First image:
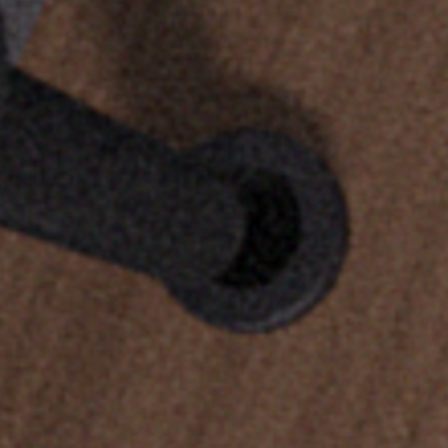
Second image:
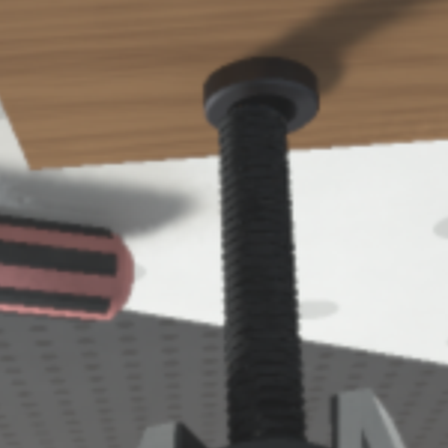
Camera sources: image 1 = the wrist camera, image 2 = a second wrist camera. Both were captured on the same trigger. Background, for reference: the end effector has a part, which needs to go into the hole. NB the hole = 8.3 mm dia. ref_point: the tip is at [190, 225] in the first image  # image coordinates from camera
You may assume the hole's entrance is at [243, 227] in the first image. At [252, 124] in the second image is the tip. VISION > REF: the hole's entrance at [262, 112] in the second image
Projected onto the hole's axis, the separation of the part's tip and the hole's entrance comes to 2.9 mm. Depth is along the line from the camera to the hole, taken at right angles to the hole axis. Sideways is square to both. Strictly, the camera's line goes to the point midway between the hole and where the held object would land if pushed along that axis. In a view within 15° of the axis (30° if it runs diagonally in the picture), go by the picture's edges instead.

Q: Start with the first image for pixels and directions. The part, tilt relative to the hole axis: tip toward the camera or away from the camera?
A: Toward
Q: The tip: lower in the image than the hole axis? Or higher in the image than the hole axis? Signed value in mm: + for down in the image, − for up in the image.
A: 1.6
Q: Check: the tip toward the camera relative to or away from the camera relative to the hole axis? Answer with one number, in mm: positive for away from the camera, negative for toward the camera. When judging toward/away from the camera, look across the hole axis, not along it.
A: 2.4
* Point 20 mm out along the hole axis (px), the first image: [166, 180]
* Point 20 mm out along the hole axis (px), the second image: [274, 271]
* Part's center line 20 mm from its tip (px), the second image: [259, 277]
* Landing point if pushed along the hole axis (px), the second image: [250, 101]
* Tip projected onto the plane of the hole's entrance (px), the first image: [201, 231]
